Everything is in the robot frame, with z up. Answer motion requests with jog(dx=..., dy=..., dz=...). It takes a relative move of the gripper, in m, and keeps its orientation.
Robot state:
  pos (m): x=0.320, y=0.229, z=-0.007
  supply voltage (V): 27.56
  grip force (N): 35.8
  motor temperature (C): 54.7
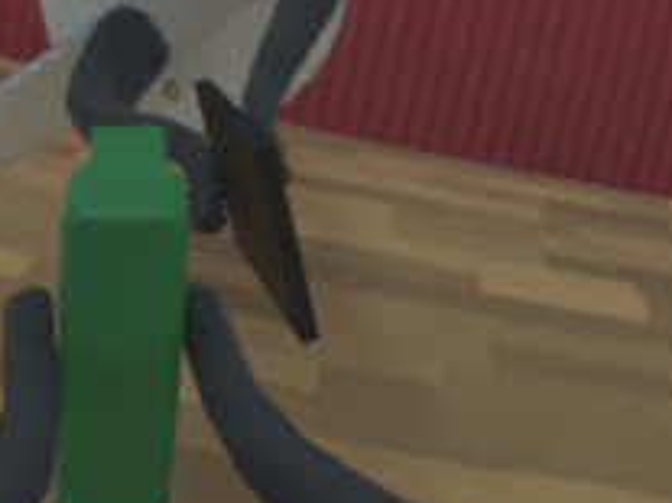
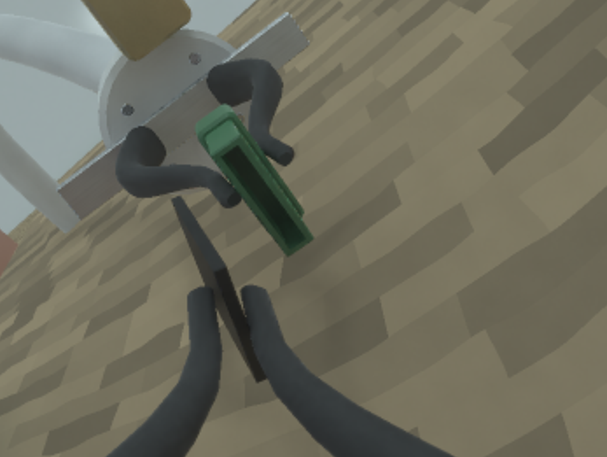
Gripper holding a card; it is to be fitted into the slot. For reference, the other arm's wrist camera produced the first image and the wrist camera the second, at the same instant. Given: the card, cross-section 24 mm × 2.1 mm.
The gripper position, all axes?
x=0.320, y=0.229, z=-0.007
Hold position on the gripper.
jog(dx=0.000, dy=0.000, dz=0.000)
